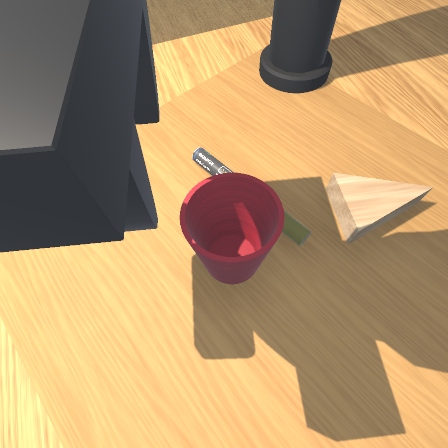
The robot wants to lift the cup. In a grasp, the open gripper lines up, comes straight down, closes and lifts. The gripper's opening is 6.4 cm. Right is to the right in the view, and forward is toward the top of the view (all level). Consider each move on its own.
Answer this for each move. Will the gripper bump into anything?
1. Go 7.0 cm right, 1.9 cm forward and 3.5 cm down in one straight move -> No
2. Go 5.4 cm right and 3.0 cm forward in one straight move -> No
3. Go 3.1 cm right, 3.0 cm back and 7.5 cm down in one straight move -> Yes
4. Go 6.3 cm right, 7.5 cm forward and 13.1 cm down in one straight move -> Yes
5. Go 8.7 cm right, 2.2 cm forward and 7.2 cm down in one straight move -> Yes
